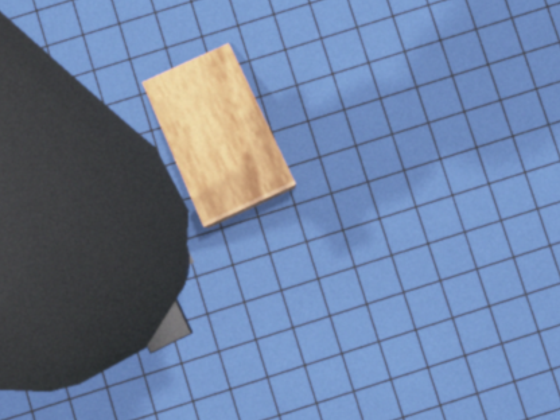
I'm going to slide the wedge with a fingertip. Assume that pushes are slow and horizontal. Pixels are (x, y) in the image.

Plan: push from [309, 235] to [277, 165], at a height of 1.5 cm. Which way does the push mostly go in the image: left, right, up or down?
up

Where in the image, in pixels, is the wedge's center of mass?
[226, 153]

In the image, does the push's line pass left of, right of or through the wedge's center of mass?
Right of it

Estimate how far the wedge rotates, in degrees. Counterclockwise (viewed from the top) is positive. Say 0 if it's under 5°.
12
